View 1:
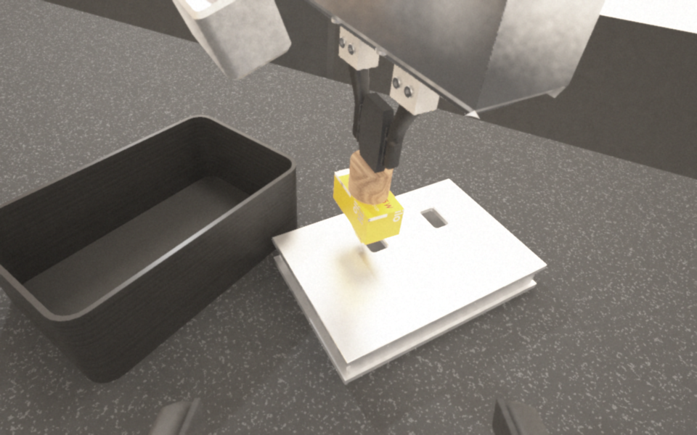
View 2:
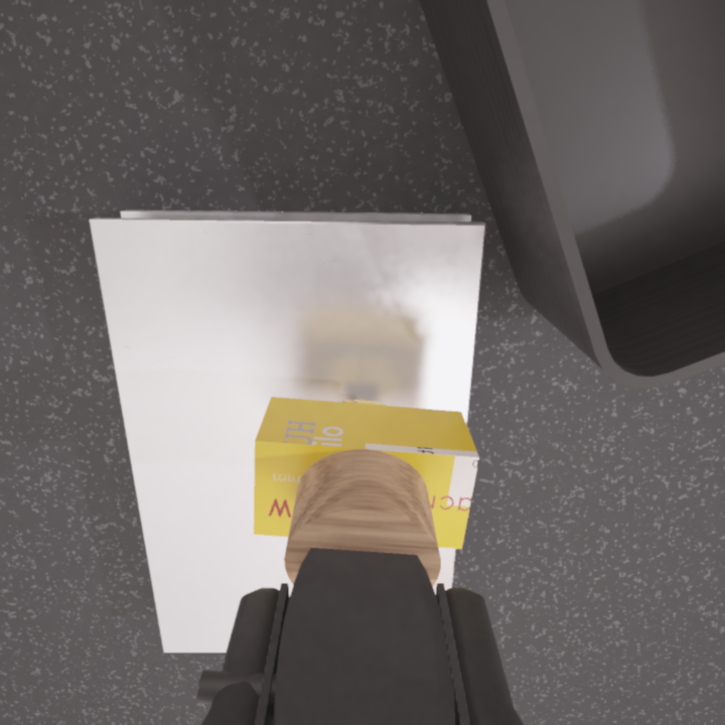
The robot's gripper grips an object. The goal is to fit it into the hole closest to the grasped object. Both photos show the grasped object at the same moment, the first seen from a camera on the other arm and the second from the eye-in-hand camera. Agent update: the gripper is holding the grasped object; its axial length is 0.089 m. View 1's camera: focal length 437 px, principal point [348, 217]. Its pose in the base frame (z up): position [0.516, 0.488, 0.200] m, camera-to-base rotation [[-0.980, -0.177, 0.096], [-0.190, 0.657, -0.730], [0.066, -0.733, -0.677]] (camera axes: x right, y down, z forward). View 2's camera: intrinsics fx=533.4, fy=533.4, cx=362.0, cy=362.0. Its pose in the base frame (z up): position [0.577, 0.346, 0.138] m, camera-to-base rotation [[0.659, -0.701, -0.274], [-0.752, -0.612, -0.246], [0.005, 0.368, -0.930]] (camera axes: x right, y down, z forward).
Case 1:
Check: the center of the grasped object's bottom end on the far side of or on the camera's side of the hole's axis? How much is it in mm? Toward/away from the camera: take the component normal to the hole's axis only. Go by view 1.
Camera's side, 4.7 mm
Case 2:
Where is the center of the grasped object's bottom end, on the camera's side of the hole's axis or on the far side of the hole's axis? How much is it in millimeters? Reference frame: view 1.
Camera's side, 4.7 mm
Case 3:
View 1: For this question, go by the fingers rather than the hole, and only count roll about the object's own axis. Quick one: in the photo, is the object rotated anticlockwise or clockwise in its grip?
It's rotated clockwise in its grip.
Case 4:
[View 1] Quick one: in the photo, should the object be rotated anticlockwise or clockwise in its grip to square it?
It should be rotated anticlockwise in its grip.
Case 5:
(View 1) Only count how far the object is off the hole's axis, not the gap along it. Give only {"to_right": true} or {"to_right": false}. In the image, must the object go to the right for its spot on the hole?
{"to_right": true}
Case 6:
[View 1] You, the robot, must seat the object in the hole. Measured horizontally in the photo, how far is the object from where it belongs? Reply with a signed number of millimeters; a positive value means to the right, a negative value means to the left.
-6.7 mm
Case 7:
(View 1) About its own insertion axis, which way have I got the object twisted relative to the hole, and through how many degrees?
Clockwise, through 4.3 degrees.
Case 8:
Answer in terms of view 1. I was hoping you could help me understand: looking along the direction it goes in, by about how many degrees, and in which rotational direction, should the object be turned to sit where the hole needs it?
4.3° counterclockwise
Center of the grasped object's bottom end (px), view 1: [362, 237]
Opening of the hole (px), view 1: [373, 239]
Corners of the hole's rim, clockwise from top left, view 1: [357, 233], [373, 227], [389, 246], [372, 252]
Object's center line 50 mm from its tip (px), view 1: [370, 169]
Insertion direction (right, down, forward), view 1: [-0.07, 0.73, 0.68]
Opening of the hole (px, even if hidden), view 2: [361, 428]
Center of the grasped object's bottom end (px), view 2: [362, 410]
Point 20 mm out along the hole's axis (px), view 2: [361, 469]
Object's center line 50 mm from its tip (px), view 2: [362, 544]
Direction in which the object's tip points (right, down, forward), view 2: [0.00, -0.37, 0.93]
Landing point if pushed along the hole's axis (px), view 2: [362, 401]
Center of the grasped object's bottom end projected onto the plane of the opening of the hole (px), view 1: [361, 243]
